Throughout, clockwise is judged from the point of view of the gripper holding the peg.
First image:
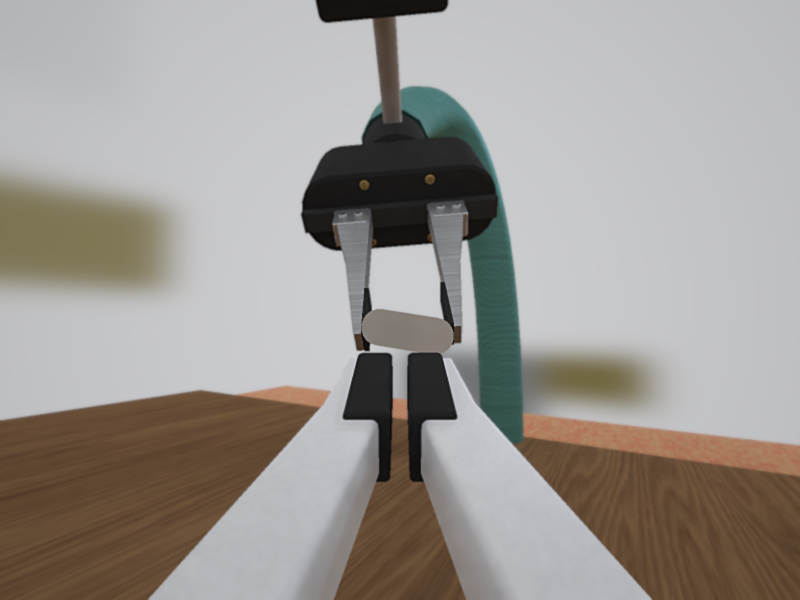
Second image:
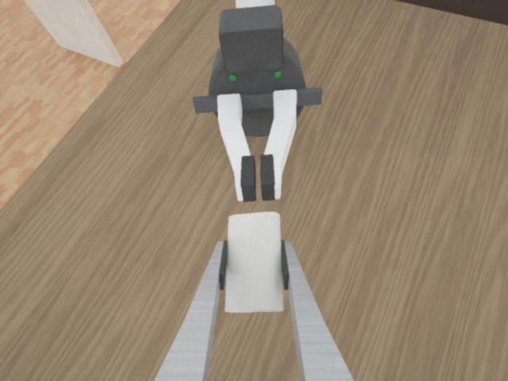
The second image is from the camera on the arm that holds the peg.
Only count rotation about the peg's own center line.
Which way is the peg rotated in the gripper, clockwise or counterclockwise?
Counterclockwise
